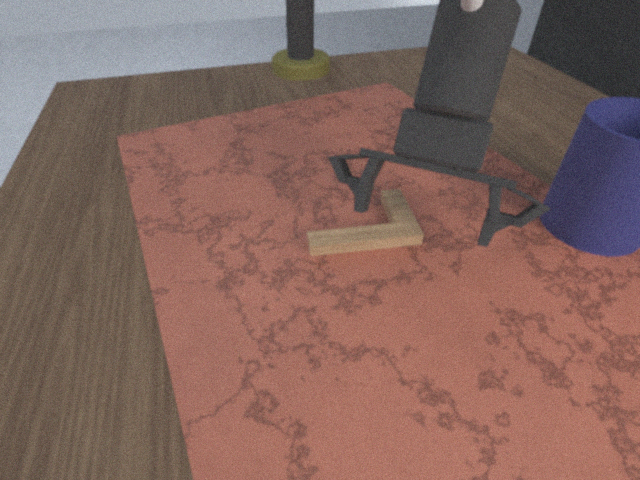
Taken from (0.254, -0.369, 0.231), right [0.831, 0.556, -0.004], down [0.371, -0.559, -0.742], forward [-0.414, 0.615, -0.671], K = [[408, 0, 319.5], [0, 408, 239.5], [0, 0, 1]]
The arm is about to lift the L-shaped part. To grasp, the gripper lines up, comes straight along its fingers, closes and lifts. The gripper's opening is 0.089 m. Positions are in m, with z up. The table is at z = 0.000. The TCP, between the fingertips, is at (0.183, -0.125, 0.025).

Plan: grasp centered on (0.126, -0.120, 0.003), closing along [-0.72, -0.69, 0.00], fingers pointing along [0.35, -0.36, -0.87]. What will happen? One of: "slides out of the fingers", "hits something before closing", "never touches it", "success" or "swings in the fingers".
hits something before closing
